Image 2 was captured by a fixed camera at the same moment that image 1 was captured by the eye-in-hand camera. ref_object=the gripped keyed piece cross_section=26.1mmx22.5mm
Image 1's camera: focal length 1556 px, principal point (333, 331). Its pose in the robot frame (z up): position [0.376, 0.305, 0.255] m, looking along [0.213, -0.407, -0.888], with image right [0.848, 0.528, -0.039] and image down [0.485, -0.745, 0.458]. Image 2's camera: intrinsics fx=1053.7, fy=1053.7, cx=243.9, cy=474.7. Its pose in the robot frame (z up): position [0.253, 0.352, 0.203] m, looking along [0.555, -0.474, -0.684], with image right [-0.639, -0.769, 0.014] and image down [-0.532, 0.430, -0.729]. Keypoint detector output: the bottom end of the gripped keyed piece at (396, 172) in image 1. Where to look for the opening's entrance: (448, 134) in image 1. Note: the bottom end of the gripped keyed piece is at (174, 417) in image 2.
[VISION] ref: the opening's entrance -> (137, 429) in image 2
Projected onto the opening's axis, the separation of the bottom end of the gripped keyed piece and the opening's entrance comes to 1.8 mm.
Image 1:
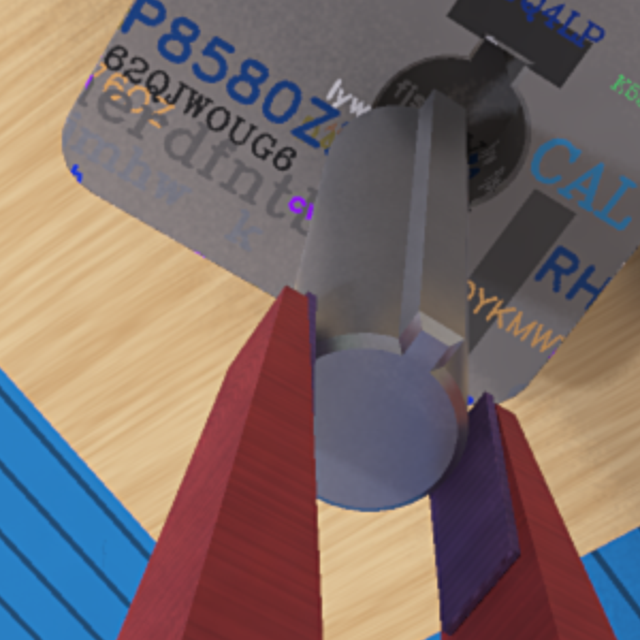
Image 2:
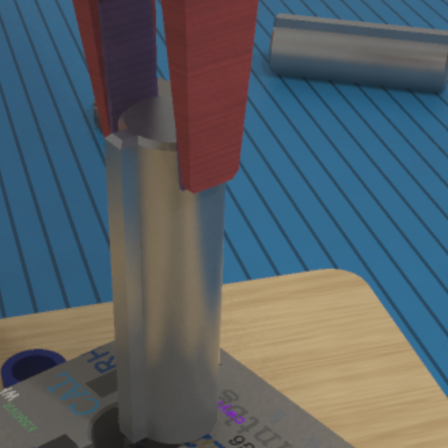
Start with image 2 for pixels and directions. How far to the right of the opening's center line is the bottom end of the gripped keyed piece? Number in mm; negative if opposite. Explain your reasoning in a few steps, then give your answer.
Tip at (174, 417), opening at (137, 429)
Gap along the axis ≈ 1.8 mm
Pushed straight in, it lands at (174, 422)
Its miss has a component of 37.3 px right
Scale that way ≈ 3.87 px/mm
Offset = 37.3 / 3.87 = 9.6 mm
=> +9.6
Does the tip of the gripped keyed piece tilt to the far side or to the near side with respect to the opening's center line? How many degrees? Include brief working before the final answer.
If it were straight, the gripped keyed piece would be seen about 50° from end-on
It's seen about 48° from end-on
Its tail end leans 50 - 48 = 2° to the near side, so its tip points to the far side
=> 2 deg to the far side
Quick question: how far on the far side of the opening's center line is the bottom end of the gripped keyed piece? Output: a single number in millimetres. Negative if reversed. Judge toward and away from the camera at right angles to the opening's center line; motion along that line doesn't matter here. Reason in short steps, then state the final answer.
Image 2: tip at (174, 417), opening at (137, 429)
Image 1: tip at (396, 172), opening at (448, 134)
Let g be the gap along the axis, d the offset away from image 2's camera, and s the offset to the right in image 2
s ≈ 9.6 mm
In image 2 it looks 2.5 mm out along the axis: 0.76 g + 0.65 d - 0.02 s = 2.5
In image 1 it looks 5.1 mm out along the axis: 0.34 g + 0.89 d + 0.29 s = 5.1
Solving: g = 2.0 mm, d = 1.9 mm
=> +1.9
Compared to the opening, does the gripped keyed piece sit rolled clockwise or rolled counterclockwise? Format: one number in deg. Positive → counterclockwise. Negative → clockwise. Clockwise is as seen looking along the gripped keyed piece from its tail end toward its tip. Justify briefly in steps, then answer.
Across its tip, its midline runs from (136, 435) to (210, 399)
Matched to the opening, that would run from (136, 436) to (210, 399)
So it's rolled about 1° clockwise
=> -1
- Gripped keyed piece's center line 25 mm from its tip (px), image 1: (389, 232)
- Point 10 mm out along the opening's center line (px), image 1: (450, 157)
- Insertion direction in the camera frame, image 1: [0.04, -0.46, 0.89]
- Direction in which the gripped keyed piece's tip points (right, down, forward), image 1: [0.08, -0.44, 0.90]
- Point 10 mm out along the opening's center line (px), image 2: (135, 399)
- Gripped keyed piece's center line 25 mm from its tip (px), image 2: (173, 340)
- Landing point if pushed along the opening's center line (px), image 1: (396, 168)
